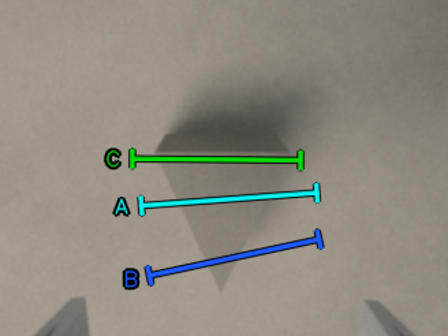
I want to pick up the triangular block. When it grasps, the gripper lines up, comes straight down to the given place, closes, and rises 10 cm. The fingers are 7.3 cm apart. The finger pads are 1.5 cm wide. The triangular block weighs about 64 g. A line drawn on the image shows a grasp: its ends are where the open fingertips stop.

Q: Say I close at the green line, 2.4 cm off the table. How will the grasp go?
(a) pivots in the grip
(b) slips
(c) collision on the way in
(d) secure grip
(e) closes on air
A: d
